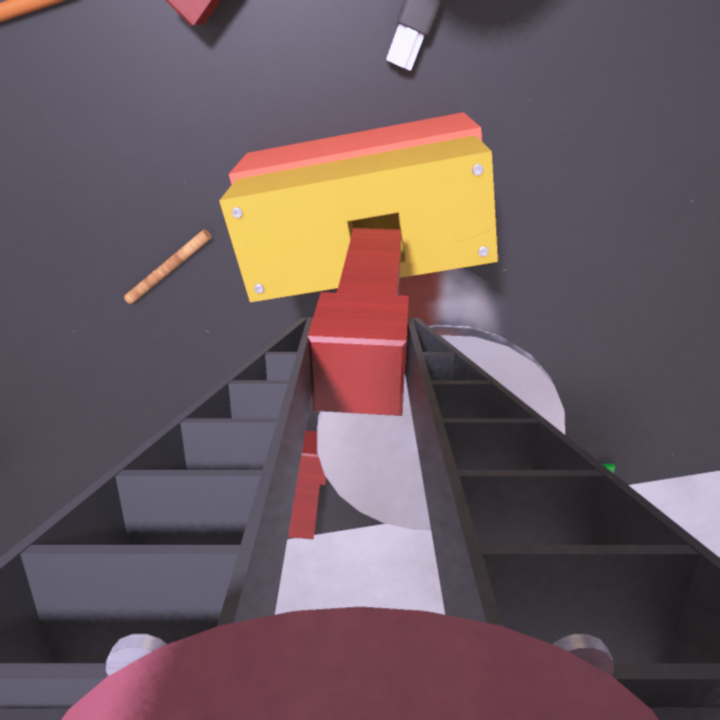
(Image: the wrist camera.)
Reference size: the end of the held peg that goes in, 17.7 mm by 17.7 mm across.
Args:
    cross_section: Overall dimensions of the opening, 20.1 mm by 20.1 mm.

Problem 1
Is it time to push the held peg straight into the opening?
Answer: No. Tilt the held peg's rear end 6° right and 4° closer to the camera, pivoting on its tip. Twist it 10° counterclockwise, as seen from its rear end. Shift the held peg 1.3 mm farther from the camera. Then push it straight in.

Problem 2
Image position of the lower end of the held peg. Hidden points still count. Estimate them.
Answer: (377,250)

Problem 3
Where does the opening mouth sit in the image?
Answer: (377,242)

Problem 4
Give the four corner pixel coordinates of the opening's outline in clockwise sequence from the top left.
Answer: (347,221), (398,212), (405,261), (356,269)

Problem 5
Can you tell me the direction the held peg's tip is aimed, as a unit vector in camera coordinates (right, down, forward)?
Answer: [0.09, -0.58, 0.81]

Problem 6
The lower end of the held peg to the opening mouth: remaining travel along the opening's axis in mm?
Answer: 12.8 mm

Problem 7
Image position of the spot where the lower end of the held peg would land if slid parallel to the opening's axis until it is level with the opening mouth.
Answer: (376,238)
